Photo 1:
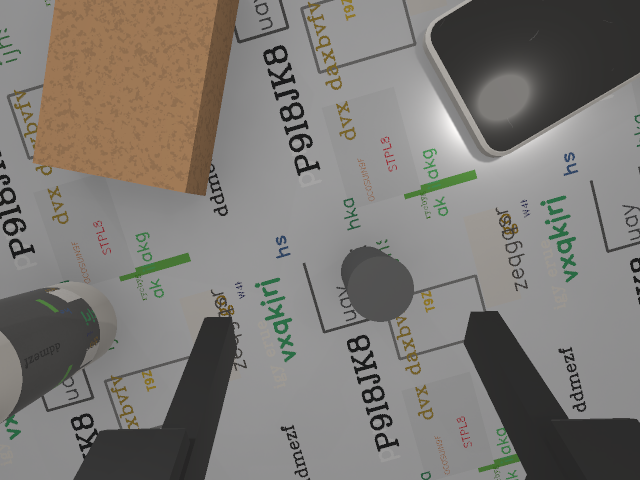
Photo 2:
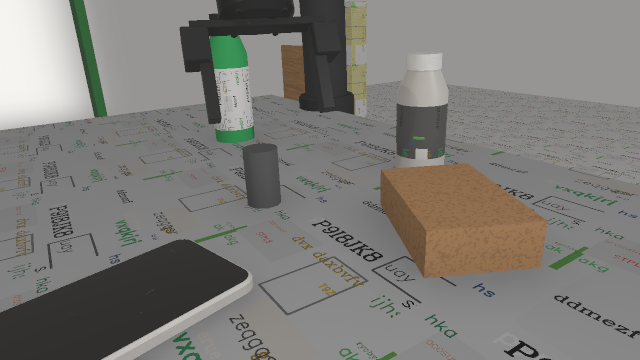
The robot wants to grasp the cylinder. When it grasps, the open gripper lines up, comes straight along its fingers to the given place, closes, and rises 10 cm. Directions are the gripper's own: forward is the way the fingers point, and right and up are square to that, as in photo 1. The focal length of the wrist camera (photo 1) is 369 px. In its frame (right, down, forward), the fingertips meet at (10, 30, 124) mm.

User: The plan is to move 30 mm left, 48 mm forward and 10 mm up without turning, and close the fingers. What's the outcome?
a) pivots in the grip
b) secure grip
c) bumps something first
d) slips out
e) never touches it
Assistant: c

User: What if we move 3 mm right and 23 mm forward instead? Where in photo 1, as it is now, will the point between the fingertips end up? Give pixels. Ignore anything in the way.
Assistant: (353, 288)

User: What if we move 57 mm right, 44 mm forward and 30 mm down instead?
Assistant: (459, 309)

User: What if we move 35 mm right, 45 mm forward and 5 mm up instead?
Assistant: (421, 248)

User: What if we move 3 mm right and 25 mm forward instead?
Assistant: (352, 285)
